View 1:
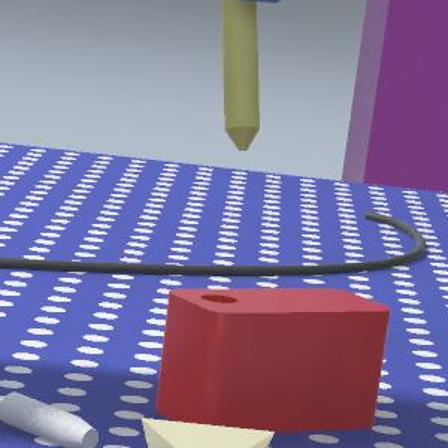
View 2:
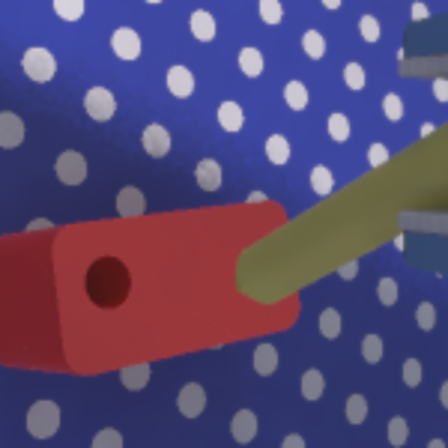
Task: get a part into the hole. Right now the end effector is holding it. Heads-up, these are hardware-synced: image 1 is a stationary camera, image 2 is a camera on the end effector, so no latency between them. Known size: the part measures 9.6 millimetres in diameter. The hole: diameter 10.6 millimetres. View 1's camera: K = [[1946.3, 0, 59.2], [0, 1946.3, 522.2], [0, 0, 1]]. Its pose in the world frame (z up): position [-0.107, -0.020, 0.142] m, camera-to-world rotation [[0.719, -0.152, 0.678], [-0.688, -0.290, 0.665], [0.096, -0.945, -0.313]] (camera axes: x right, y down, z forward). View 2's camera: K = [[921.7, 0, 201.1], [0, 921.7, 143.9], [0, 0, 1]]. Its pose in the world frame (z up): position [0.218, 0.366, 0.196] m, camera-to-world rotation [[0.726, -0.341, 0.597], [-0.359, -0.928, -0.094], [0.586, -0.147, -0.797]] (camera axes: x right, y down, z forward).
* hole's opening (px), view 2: [108, 282]
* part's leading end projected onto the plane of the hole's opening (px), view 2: [111, 291]
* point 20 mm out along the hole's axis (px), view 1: [228, 227]
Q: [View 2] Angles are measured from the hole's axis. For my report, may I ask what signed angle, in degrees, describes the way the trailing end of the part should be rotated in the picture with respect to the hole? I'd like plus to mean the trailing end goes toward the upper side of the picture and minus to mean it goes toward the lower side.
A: -17.7°
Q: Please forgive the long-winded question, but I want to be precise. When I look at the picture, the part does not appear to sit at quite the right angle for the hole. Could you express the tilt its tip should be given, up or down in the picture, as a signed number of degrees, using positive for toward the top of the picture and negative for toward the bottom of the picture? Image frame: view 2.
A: +17.7°
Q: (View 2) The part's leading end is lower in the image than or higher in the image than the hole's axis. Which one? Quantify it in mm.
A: lower, 1.8 mm
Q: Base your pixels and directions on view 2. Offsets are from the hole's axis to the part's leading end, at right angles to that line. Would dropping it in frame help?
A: No
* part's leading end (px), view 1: [242, 150]
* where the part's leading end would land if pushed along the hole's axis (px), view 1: [224, 300]
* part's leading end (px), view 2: [241, 286]
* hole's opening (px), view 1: [219, 298]
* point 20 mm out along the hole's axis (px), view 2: [164, 279]
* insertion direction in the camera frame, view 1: [-0.10, 0.94, 0.31]
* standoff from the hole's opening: 41.7 mm
